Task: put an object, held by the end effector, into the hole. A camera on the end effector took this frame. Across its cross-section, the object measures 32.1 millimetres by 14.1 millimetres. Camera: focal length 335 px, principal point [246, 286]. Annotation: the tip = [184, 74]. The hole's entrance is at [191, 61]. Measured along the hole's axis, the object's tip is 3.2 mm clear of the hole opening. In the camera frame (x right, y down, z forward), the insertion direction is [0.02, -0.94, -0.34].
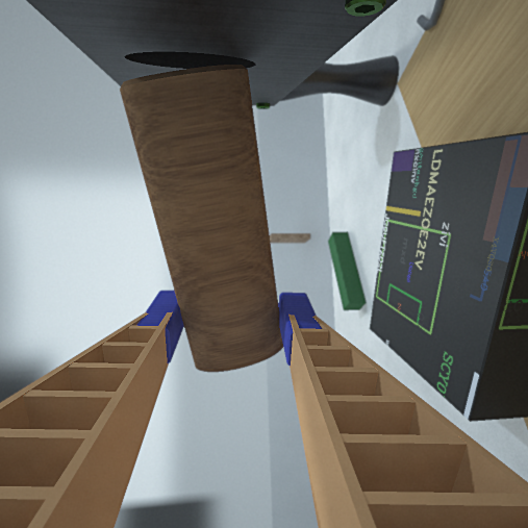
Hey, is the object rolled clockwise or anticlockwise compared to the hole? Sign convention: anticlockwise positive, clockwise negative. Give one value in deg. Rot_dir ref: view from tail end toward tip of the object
-5
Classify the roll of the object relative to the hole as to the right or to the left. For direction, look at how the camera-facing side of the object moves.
Right
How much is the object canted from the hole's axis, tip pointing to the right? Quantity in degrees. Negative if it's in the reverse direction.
-11
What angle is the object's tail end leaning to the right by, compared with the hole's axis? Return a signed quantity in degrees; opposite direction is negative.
+11
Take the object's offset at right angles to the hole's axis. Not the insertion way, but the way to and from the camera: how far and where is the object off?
1.9 mm too close to the camera
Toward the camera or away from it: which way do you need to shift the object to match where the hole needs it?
Away
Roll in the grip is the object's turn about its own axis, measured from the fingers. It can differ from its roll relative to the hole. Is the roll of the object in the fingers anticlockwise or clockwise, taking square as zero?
Clockwise
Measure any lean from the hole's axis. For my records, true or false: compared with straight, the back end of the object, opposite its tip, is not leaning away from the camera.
False
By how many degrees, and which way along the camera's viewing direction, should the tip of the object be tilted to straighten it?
3° away from the camera
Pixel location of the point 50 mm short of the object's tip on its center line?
[221, 262]
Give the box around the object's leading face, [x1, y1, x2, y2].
[123, 64, 241, 83]
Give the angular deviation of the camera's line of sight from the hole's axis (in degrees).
76 degrees
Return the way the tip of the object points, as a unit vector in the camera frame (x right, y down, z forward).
[-0.15, -0.90, -0.41]
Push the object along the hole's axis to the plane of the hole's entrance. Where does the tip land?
[183, 58]
